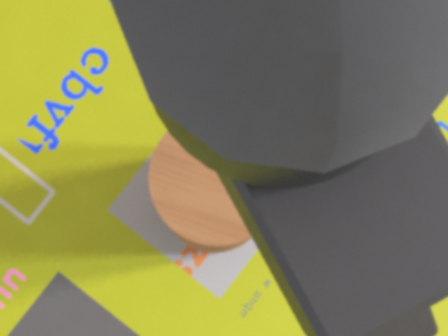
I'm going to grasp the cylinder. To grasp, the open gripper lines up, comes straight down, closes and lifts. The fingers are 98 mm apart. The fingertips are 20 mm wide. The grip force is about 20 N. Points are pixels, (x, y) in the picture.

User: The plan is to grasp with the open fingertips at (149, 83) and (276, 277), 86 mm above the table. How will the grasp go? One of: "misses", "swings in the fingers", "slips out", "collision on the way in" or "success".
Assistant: success
